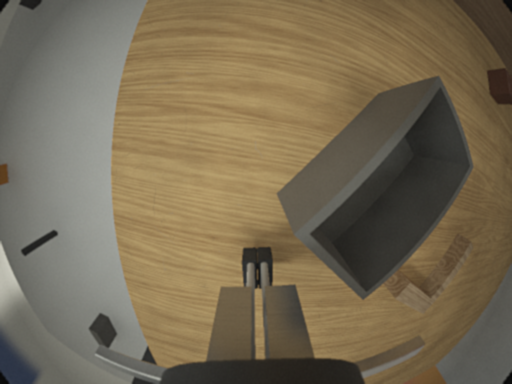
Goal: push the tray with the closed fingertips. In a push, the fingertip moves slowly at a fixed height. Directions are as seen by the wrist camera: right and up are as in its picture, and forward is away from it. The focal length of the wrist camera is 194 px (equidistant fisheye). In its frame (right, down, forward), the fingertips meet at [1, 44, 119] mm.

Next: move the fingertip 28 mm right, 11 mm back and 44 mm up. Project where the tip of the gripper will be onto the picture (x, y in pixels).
[306, 193]

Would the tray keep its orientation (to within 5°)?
No

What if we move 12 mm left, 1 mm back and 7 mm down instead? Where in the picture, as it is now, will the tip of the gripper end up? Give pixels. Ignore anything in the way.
[238, 271]

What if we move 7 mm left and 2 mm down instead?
[247, 263]

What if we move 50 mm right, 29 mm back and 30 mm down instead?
[341, 318]
